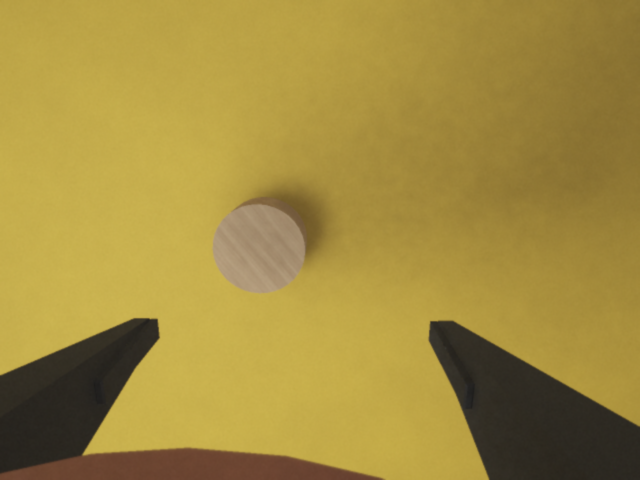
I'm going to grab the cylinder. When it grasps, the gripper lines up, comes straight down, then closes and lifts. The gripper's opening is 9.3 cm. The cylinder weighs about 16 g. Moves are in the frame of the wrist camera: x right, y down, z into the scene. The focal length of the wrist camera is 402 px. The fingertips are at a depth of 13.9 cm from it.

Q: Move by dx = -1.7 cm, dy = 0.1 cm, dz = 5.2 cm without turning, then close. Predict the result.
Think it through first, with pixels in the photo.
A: Open fingertips: (166, 305) and (362, 307)
Their height above the table: 1.6 cm
Way in: clear.
Between the pads: nothing. They close 0.5 cm to the side of it.
Answer: The fingers miss it, and close on air.
